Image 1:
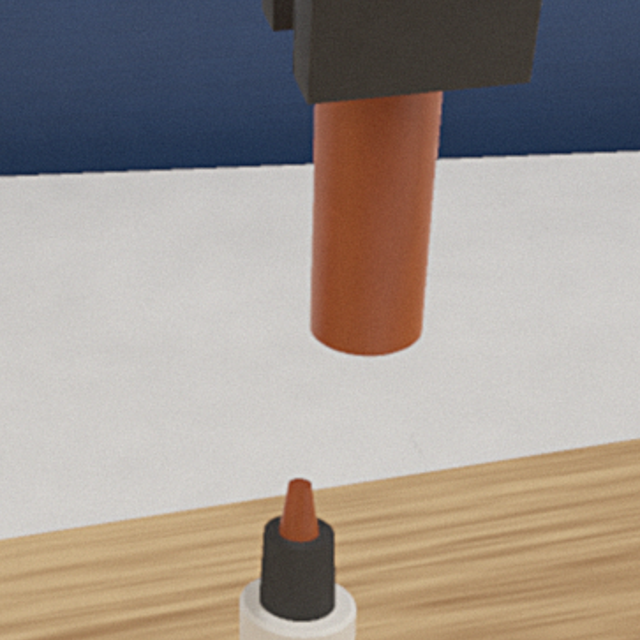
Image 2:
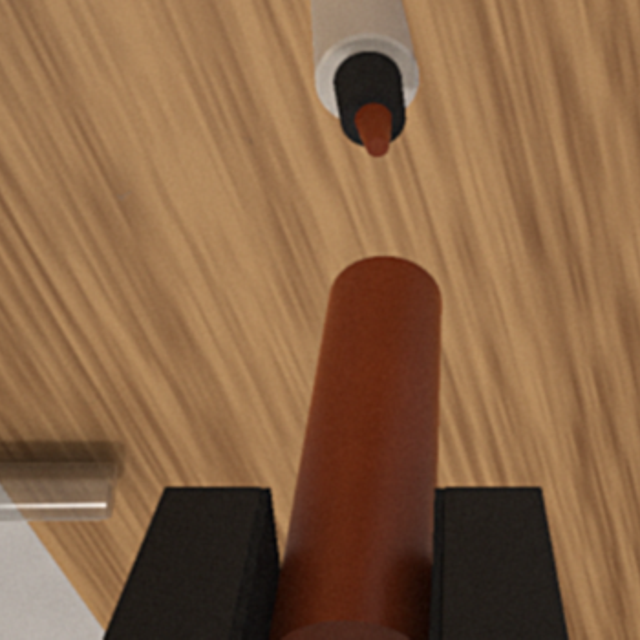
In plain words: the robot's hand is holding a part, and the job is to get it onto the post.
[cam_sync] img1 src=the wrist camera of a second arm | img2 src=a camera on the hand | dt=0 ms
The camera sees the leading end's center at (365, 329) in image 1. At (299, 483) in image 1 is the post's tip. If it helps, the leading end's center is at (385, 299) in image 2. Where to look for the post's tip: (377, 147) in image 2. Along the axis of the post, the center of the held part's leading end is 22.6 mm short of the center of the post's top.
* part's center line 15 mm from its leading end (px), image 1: (370, 222)
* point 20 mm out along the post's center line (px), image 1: (303, 347)
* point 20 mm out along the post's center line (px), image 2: (390, 236)
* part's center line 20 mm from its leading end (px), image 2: (373, 424)
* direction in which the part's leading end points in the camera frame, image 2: [0.00, -0.48, 0.88]
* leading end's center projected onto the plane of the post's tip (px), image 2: (371, 193)
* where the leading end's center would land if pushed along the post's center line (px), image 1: (358, 485)
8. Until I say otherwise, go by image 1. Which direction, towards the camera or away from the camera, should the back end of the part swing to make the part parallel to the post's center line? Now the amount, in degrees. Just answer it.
away, 9°
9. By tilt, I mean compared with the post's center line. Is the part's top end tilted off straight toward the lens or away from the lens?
Toward the lens, 9 degrees.
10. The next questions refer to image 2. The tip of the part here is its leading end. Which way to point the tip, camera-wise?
Toward the camera.
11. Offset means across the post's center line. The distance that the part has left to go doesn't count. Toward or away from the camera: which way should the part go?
Toward the camera
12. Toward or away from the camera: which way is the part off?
Away from the camera
